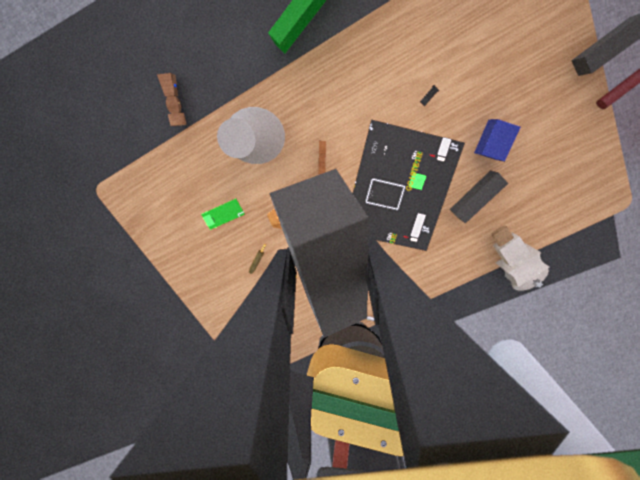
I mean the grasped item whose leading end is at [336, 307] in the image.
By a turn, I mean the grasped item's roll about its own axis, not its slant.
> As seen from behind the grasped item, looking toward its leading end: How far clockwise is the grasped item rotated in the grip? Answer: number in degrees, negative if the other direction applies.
-18

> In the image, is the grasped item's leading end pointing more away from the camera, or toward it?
away

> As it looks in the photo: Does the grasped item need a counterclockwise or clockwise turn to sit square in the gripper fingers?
clockwise
